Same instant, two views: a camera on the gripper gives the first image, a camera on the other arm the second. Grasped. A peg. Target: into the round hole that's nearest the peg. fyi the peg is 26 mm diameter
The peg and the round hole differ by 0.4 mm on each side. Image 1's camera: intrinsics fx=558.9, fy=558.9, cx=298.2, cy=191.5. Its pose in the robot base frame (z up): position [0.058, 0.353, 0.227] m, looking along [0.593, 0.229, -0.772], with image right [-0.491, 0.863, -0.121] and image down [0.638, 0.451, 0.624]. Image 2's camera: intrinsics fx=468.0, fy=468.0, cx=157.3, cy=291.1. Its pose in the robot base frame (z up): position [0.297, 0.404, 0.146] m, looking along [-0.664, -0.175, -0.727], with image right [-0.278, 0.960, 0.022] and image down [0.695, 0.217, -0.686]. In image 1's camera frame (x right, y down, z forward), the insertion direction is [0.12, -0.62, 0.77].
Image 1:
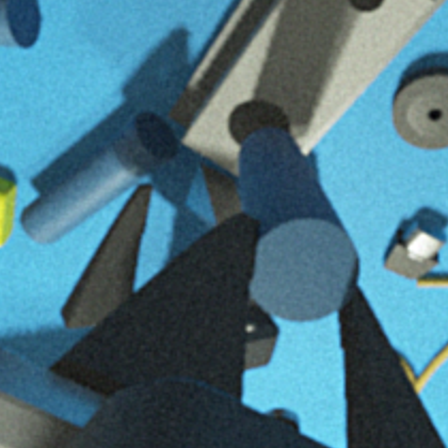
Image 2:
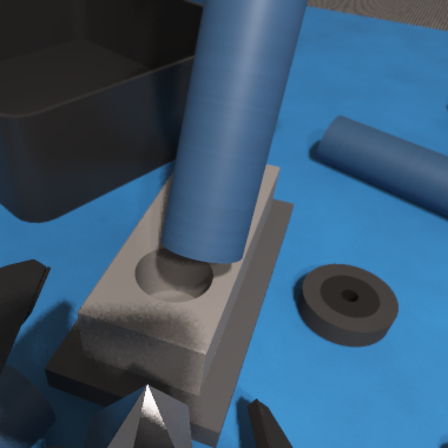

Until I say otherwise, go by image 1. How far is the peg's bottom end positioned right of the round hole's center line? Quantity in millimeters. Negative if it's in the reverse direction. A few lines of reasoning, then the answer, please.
Tip at (270, 159), round hole at (258, 127)
Gap along the axis ≈ 14.5 mm
Pushed straight in, it lands at (275, 139)
Its miss has a component of 19.6 px right
Scale that way ≈ 2.42 px/mm
Offset = 19.6 / 2.42 = 8.1 mm
Answer: +8.1

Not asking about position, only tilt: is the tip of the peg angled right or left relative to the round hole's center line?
Left

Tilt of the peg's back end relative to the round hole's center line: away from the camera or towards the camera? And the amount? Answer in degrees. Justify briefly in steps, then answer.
Tip at (270, 159)
50 mm back along its center line: (282, 200)
If it were straight, that would be at (245, 247)
The difference has a component of 46.0 px towards the camera
At about 2.28 px/mm, that's 46.0 / 2.28 = 20.2 mm
Its back end leans asin(20.2 / 50) = 24° that way, so its tip points away from the camera
Answer: 24 degrees towards

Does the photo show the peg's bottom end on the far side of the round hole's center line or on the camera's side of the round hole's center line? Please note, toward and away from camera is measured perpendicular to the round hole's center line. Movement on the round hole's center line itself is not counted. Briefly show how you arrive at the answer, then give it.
Image 1: tip at (270, 159), round hole at (258, 127)
Image 2: tip at (201, 248), round hole at (174, 273)
Let g be the gap along the axis, d the offset away from image 1's camera, and s the offset to the right in image 1
s ≈ 8.1 mm
In image 1 it looks 10.5 mm out along the axis: 0.56 g + 0.83 d - 0.03 s = 10.5
In image 2 it looks 8.4 mm out along the axis: 0.72 g - 0.7 d + 0.02 s = 8.4
Solving: g = 14.5 mm, d = 3.2 mm
Answer: Far side
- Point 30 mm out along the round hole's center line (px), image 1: (244, 171)
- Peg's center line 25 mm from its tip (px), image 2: (219, 167)
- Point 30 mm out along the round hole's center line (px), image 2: (178, 200)
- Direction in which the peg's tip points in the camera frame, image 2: [-0.17, 0.91, 0.38]
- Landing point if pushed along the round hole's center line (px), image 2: (197, 280)

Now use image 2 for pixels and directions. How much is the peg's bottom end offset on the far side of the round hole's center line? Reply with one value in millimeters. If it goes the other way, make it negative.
-2.5

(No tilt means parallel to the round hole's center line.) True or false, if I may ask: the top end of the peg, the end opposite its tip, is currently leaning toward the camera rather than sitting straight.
False
